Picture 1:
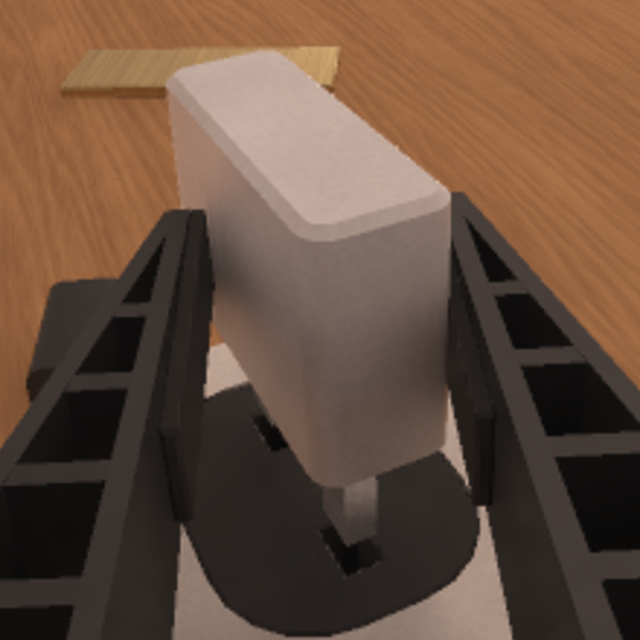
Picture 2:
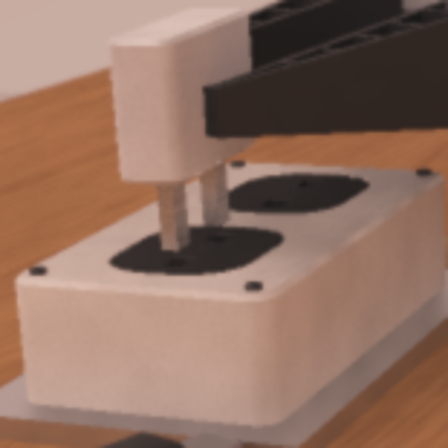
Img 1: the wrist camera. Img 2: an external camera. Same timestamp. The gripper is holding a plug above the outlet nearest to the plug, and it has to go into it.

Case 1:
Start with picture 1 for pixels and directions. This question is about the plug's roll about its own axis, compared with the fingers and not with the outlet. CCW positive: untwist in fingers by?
-23°
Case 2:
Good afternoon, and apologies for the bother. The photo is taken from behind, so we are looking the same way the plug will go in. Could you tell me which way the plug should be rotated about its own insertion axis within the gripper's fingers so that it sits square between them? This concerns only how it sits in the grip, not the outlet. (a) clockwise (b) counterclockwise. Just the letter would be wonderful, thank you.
a
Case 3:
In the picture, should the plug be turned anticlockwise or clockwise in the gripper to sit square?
clockwise
